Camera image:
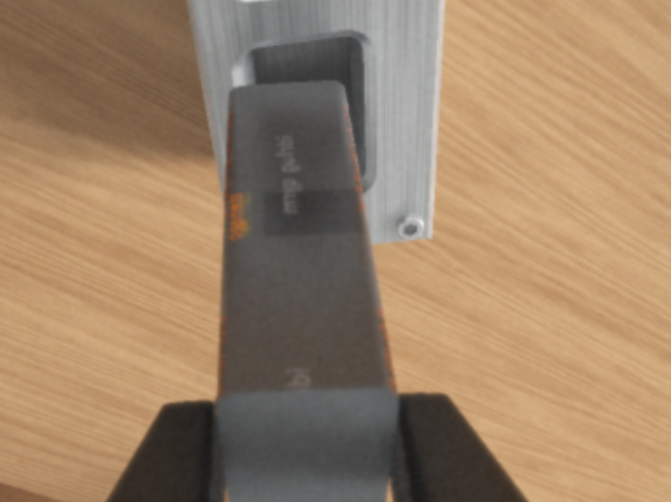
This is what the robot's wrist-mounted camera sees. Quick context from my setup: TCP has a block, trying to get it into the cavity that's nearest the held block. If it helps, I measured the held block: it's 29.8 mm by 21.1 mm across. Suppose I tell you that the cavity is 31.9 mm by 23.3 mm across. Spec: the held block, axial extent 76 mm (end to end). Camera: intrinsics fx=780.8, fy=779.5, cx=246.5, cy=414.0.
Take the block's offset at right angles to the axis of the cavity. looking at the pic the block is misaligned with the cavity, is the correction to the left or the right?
to the right

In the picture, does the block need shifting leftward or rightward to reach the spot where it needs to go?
It needs shifting rightward.

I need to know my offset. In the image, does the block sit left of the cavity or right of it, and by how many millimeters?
Left of it, 4 mm

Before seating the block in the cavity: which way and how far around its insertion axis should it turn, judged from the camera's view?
counterclockwise 4°

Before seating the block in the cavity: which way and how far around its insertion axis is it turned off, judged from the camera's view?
clockwise 4°
